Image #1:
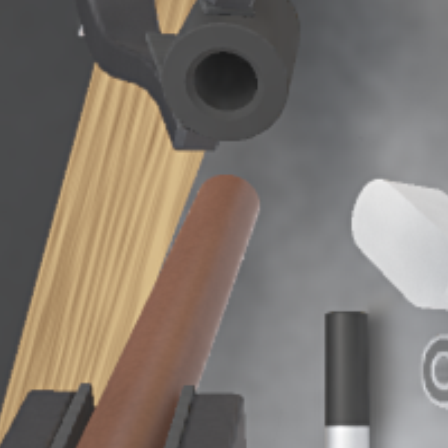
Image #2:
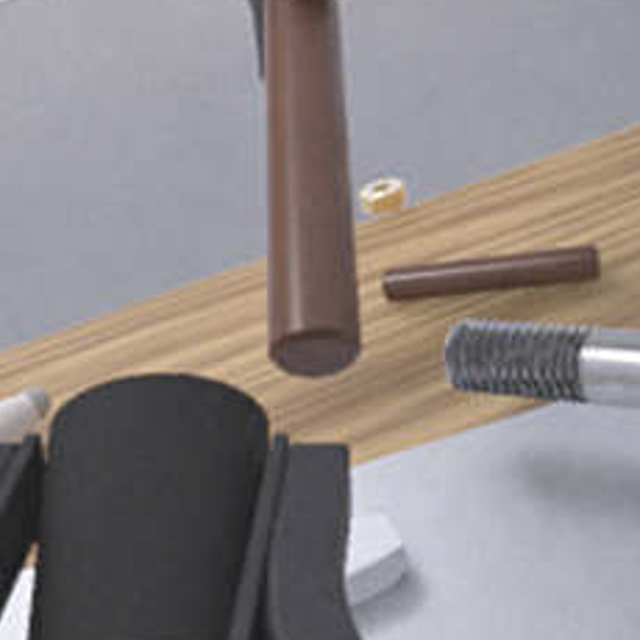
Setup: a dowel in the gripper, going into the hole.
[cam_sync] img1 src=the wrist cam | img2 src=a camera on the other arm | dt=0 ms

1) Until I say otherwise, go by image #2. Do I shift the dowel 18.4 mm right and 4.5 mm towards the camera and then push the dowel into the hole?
Not yet. That move goes the wrong way. Swing the dowel's rear end 4° away from the camera, pivoting on its tip. Move the dowel 18.4 mm left and 4.5 mm towards the camera. Then slide it straight in.
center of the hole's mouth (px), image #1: (224,84)
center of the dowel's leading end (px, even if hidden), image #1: (229,199)
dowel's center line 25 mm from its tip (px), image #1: (199,273)
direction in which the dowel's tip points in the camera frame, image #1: [0.08, -0.45, 0.89]
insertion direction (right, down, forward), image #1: [0.02, -0.45, 0.89]
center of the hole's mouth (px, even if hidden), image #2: (161,428)
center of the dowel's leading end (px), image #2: (315,358)
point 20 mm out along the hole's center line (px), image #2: (167,287)
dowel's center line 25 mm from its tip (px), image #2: (309,199)
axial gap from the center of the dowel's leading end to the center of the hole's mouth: 11.5 mm
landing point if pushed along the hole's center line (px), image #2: (320,440)
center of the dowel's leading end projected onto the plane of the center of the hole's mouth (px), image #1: (237,171)
